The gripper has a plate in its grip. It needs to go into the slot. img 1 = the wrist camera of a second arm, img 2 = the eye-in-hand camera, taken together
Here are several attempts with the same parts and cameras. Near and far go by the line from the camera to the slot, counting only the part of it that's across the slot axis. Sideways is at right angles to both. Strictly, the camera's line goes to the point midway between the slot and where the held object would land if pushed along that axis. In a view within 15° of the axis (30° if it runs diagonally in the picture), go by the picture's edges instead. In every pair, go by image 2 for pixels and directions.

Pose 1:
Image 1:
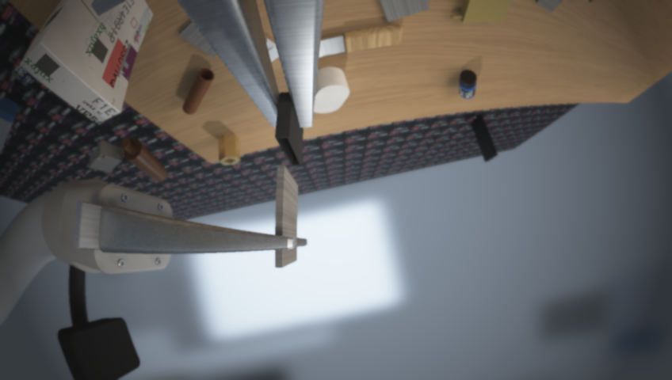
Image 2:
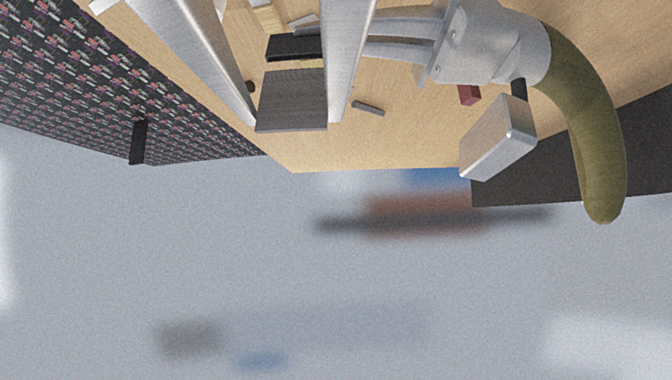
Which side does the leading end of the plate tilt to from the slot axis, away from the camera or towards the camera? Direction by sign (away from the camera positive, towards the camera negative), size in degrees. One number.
0
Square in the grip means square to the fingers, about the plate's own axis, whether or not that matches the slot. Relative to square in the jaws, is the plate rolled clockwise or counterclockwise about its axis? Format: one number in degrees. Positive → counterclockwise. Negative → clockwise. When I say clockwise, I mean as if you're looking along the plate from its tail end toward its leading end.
0
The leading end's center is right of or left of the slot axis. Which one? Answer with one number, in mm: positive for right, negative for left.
0.0
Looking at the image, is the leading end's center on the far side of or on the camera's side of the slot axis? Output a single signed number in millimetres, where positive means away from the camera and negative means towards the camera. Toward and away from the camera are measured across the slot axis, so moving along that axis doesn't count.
0.0
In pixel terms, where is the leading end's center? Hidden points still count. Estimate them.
(295, 70)

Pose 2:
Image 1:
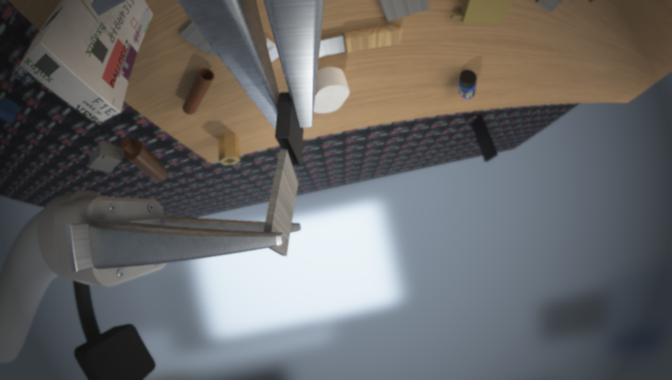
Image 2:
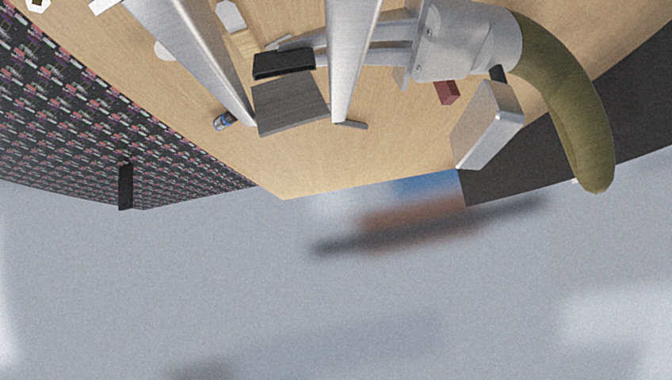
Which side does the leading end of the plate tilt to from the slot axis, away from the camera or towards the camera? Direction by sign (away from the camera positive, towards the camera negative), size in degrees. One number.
7
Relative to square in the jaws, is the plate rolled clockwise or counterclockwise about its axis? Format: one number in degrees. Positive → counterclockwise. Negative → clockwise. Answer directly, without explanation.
2
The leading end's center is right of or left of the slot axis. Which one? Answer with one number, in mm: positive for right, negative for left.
-2.6
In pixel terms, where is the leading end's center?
(280, 79)

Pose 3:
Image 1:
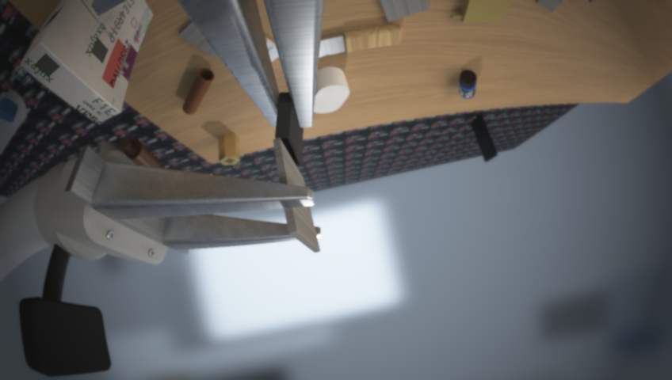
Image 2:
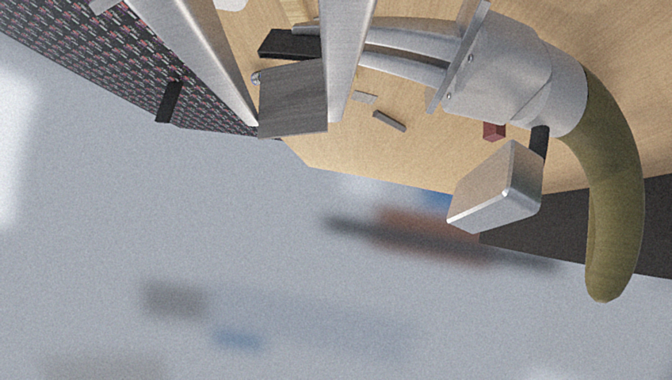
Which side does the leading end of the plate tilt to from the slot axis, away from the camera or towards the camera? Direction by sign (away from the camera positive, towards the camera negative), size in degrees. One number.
-6
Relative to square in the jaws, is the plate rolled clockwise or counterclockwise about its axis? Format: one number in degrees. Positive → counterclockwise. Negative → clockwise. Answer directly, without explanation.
9
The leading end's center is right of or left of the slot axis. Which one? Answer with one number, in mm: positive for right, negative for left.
3.3
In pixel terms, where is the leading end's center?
(292, 64)
